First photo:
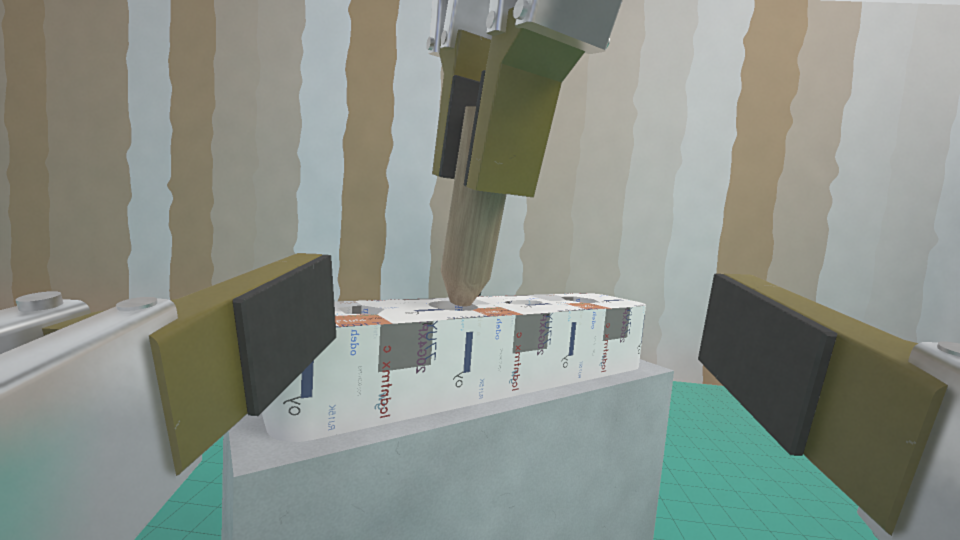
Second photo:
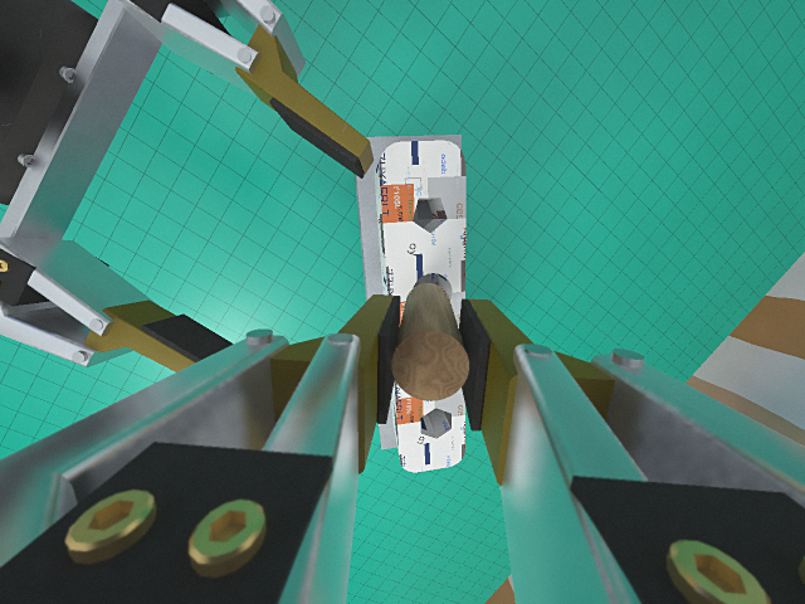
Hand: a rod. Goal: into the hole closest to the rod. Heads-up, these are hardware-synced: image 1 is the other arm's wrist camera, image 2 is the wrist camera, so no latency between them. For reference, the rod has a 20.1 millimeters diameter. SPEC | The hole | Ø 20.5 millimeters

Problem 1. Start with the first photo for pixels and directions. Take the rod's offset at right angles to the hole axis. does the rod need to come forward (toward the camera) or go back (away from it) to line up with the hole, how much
back, 1.7 mm

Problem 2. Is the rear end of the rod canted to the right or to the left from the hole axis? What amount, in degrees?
5.2° right

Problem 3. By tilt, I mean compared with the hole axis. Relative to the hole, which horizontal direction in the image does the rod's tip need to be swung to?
Right

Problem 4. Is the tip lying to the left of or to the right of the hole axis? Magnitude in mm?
2.9 mm right

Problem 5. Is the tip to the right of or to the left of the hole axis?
right

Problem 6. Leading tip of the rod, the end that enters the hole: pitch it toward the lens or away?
Toward the lens

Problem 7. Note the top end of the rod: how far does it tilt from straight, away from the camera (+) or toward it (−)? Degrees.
-11.3°

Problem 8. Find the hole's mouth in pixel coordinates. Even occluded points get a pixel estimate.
(453, 305)

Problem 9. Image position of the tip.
(460, 301)

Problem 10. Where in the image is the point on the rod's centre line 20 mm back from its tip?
(468, 254)

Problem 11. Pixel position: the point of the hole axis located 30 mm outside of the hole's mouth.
(458, 232)

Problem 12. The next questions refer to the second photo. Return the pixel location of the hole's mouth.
(432, 293)

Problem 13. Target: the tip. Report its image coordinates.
(427, 298)

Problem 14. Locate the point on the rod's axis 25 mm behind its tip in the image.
(428, 313)

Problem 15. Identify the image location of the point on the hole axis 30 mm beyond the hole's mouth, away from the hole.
(450, 311)

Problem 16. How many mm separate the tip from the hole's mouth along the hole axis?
2.1 mm

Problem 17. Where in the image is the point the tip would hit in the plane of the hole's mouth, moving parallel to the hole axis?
(426, 297)

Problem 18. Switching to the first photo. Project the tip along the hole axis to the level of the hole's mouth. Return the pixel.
(460, 306)

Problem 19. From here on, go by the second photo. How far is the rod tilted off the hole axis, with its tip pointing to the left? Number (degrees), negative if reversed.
-12.4

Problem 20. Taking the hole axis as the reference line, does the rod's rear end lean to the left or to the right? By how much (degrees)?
12.4° left
